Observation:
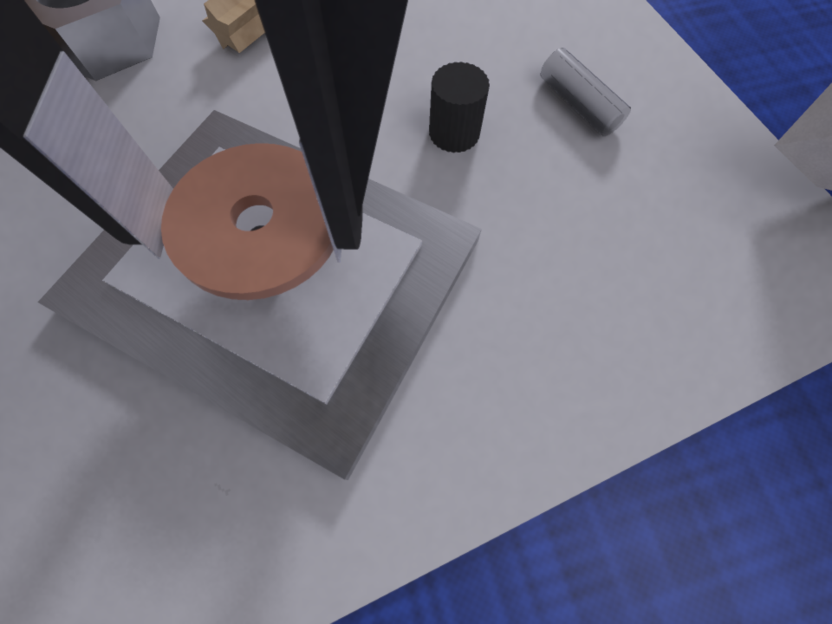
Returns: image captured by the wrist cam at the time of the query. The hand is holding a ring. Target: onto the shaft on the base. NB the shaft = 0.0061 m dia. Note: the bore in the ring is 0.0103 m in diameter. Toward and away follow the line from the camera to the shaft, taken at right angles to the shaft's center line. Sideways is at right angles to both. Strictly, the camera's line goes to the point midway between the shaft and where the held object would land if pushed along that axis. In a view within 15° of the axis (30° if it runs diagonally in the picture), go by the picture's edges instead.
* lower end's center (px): [257, 222]
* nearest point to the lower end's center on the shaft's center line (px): [259, 234]
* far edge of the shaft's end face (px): [254, 226]
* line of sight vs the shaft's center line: 36.0°
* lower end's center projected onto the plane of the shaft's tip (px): [257, 223]
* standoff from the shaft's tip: 0.4 mm

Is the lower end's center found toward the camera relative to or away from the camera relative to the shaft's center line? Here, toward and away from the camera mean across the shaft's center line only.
away

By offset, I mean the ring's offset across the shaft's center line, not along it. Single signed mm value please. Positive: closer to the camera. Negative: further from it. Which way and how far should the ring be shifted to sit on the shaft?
3.3

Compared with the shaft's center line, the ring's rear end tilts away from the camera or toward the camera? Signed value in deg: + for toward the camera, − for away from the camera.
0.0
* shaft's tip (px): [259, 234]
